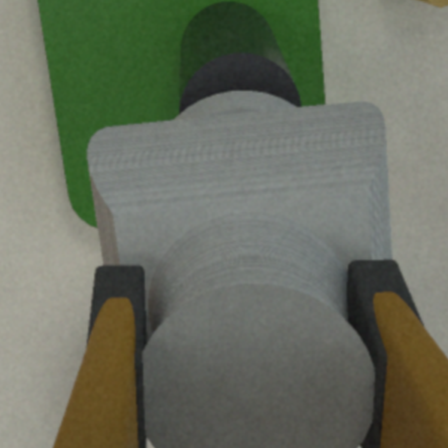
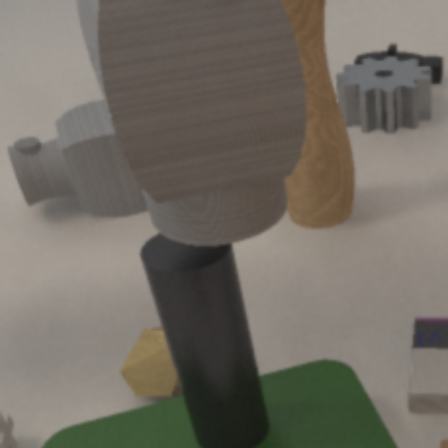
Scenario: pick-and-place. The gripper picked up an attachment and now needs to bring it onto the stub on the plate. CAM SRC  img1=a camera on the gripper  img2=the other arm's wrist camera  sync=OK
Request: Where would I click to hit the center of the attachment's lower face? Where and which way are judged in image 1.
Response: (241, 180)

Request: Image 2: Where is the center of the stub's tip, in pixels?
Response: (186, 247)

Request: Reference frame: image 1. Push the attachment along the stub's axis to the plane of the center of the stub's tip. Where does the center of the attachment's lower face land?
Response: (239, 166)

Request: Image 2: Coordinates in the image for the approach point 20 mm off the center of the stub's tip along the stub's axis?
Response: (166, 171)

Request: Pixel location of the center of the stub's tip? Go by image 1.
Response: (240, 113)

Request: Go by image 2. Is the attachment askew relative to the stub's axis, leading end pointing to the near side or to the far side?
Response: far side

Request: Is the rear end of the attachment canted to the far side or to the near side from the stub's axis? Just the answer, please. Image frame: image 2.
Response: near side

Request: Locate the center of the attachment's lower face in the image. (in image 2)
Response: (220, 209)

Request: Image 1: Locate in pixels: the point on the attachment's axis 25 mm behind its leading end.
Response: (244, 228)

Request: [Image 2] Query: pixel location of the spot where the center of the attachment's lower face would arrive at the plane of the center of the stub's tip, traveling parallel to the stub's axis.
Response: (226, 240)

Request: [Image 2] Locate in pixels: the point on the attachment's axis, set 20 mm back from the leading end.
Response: (203, 129)

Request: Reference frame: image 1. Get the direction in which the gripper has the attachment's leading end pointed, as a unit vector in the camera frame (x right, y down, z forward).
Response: [0.06, -0.33, 0.94]

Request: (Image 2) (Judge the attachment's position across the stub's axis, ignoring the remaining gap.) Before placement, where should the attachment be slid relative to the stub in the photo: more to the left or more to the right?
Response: It should be slid more to the left.
